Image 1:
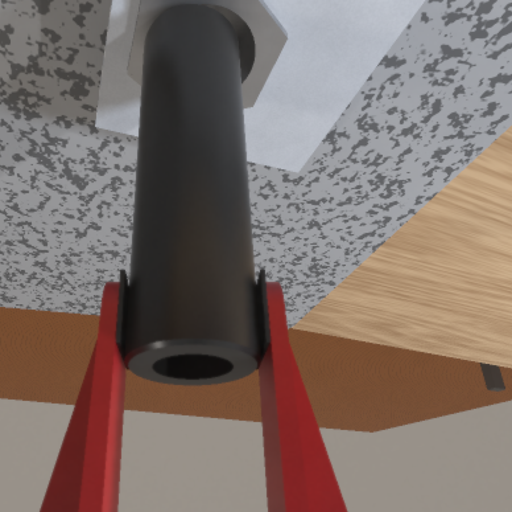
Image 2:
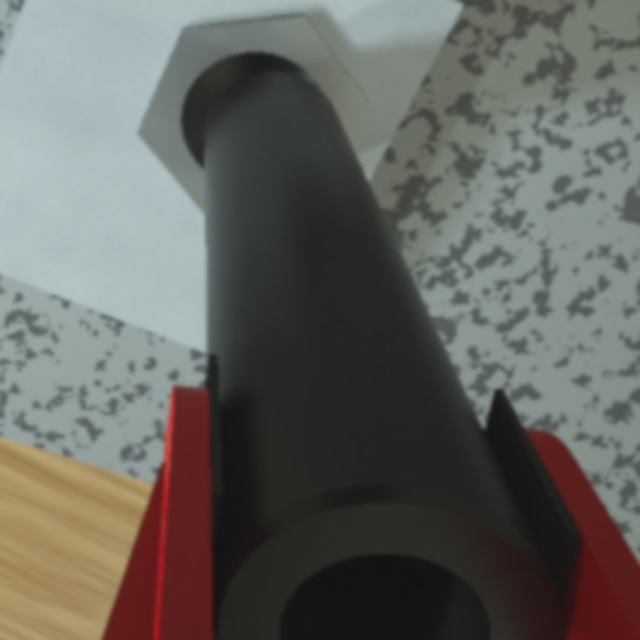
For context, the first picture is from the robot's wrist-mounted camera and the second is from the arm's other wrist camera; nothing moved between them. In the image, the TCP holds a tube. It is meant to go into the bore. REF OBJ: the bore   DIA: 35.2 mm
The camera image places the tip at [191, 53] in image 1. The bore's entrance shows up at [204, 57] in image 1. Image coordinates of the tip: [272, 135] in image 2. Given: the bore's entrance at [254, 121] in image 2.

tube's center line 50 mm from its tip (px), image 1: [191, 167]
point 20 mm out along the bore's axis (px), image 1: [205, 98]
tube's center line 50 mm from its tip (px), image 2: [298, 255]
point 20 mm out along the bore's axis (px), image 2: [260, 158]
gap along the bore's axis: 1.6 mm
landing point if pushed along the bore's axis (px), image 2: [271, 132]
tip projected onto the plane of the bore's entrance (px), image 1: [191, 50]
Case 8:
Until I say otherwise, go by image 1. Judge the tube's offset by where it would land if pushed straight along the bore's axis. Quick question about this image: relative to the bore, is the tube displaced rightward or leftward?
It's displaced leftward.
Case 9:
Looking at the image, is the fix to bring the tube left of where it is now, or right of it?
The fix is to bring it right.
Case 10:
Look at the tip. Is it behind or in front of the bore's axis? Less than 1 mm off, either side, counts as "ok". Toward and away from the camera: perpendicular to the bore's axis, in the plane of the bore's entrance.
in front
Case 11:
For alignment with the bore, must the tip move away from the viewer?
yes
